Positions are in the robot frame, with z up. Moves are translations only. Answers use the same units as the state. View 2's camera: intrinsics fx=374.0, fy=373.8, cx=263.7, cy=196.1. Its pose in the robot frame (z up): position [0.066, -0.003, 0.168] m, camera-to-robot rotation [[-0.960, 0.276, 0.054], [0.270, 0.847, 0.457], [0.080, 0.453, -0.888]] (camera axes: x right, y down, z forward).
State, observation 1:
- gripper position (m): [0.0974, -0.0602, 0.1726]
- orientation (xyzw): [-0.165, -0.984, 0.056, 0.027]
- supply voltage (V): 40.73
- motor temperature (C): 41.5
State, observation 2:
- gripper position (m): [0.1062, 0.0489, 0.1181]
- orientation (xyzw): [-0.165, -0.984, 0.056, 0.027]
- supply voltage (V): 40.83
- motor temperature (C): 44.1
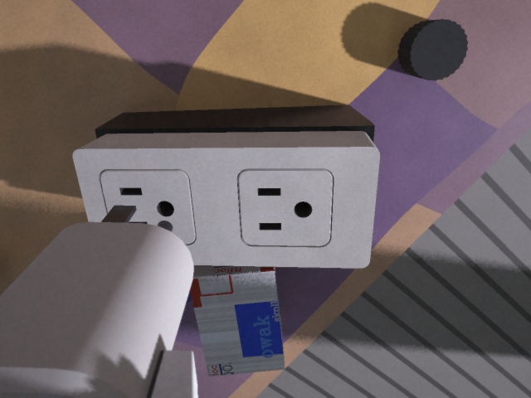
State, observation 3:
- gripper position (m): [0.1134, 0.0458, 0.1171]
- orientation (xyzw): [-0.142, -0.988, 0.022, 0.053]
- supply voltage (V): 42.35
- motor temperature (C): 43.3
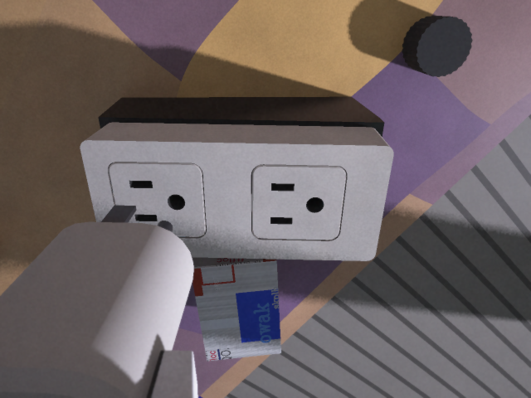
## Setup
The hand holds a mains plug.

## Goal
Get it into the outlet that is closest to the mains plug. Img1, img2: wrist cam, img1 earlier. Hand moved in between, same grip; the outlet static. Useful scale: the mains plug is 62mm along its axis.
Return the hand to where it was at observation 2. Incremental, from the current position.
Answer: [-0.0072, 0.0031, 0.0010]
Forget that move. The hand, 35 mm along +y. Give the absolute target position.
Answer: [0.1134, 0.0808, 0.1171]
